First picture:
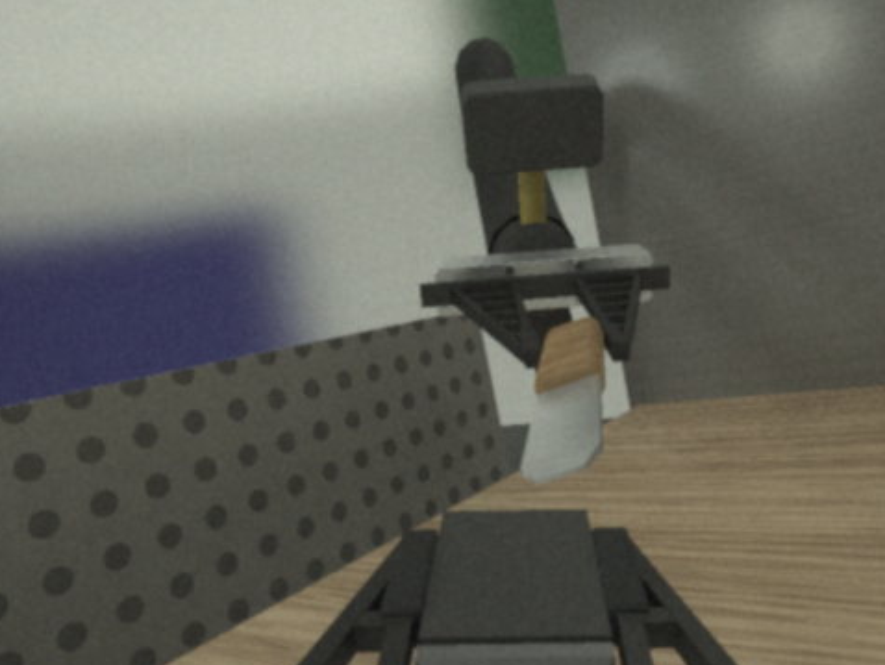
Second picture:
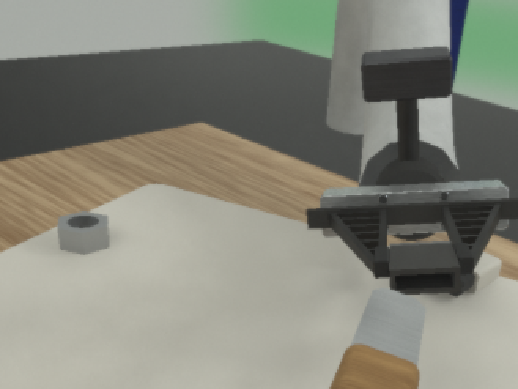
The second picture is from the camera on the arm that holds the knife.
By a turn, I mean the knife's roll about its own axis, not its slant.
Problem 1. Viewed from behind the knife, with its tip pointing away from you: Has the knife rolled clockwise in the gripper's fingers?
yes

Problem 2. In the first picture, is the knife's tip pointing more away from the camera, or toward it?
toward

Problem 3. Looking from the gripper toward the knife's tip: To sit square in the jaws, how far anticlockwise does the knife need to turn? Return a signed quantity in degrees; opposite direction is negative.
18

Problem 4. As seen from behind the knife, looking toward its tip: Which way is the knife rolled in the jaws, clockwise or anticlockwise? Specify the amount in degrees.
clockwise, 18°
